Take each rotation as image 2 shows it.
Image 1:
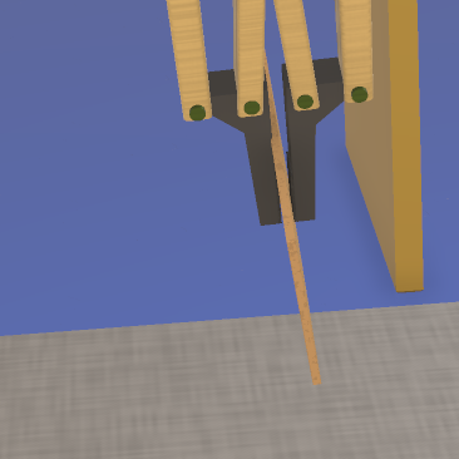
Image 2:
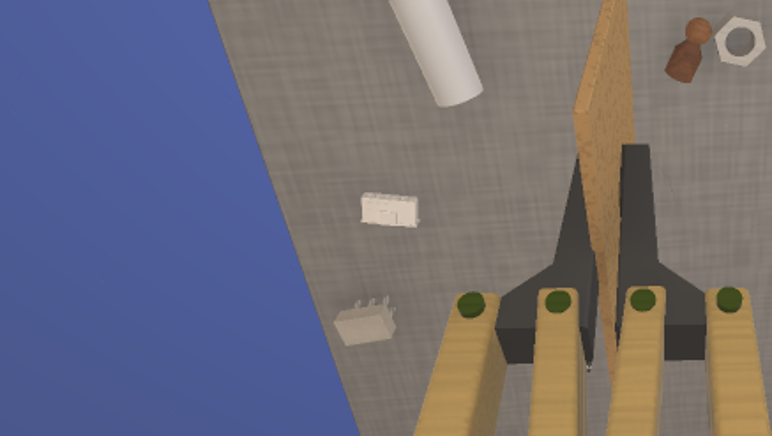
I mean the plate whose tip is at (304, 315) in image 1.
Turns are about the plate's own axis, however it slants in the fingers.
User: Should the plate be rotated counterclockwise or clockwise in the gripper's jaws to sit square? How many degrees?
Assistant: 4 degrees counterclockwise
